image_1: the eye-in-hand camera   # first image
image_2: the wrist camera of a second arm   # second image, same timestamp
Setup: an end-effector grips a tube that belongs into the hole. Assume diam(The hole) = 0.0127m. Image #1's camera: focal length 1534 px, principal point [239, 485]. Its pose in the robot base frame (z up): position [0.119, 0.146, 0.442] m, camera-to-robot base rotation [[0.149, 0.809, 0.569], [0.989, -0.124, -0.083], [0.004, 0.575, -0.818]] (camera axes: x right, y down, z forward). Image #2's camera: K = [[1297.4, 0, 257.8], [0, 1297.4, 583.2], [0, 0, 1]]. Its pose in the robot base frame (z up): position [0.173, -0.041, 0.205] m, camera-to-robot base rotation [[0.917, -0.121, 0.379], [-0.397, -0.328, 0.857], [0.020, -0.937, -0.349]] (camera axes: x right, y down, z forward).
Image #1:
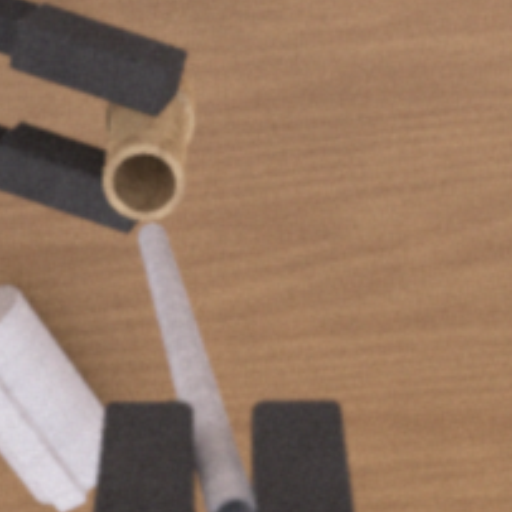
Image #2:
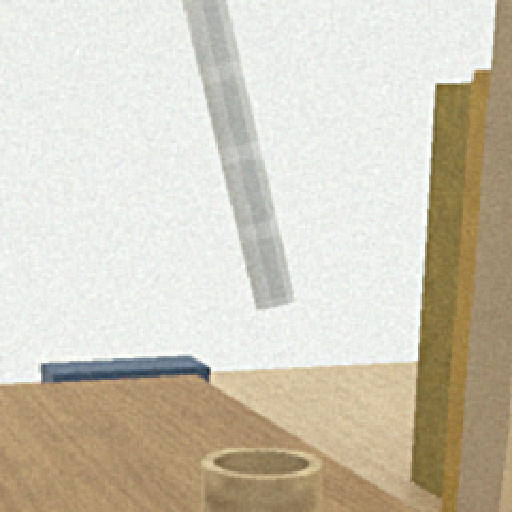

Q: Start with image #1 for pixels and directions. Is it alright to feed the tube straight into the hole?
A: Not yet. Swing the tube's tail end 4° to the left and 15° away from the viewer, pivoting on its leading end. Then slide it straight in.
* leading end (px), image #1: [152, 237]
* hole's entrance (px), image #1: [144, 183]
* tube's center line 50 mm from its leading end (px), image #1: [172, 305]
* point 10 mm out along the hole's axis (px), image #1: [142, 205]
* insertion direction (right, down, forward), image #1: [-0.01, -0.58, 0.82]
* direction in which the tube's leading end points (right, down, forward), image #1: [-0.11, -0.36, 0.93]
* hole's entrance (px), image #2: [261, 462]
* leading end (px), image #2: [276, 305]
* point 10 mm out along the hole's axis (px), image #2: [263, 386]
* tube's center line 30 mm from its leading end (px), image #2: [218, 60]
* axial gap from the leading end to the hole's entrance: 20.0 mm
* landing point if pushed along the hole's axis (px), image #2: [272, 457]
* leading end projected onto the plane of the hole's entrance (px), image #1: [155, 192]
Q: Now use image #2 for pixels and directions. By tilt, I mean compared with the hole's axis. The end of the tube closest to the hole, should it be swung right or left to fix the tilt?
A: It should be swung left.
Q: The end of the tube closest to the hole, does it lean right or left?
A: It leans right.
